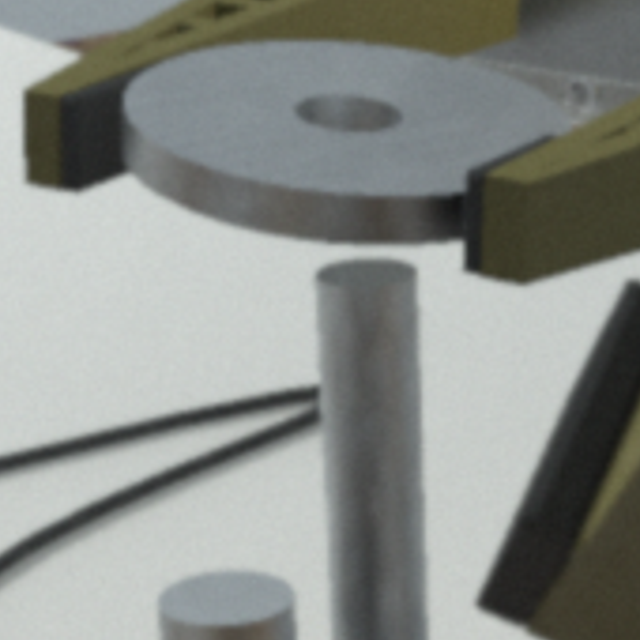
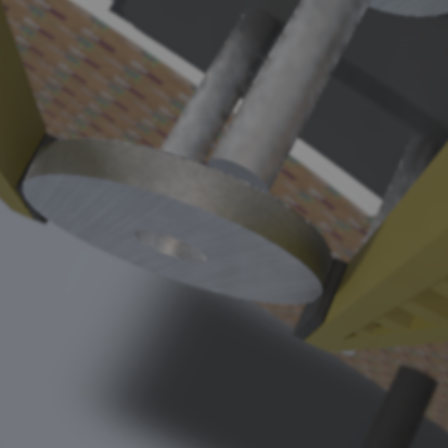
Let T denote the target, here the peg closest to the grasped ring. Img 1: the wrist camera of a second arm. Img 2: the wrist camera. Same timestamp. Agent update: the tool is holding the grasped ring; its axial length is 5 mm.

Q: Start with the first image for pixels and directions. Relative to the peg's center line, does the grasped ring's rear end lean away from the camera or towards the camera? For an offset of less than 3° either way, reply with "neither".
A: towards
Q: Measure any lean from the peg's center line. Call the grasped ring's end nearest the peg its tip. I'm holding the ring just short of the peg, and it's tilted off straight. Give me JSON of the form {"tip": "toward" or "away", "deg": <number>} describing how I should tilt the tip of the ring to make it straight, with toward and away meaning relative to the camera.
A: {"tip": "toward", "deg": 5}
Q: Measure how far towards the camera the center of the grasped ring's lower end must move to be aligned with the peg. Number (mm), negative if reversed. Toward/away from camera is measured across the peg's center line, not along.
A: 5
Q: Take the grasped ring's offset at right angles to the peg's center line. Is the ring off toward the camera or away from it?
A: away
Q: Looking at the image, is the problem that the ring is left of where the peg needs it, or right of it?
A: It's left of it.
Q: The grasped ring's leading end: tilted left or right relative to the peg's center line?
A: left
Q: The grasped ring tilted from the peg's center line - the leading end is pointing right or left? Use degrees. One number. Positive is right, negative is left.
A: -7
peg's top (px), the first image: (366, 272)
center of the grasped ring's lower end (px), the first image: (344, 162)
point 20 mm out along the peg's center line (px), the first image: (358, 66)
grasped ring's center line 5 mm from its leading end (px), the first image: (348, 113)
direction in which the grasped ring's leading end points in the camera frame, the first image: [-0.06, 0.87, 0.50]
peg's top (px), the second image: (237, 177)
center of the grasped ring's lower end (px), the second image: (182, 213)
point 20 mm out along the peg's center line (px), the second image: (172, 296)
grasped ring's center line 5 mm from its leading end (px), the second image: (170, 246)
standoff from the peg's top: 10 mm
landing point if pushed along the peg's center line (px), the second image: (214, 157)
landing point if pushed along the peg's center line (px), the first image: (348, 258)
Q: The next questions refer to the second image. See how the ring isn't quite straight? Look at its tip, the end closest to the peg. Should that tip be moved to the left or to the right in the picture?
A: Right
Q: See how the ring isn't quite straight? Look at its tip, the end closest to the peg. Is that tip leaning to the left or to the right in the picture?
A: Left
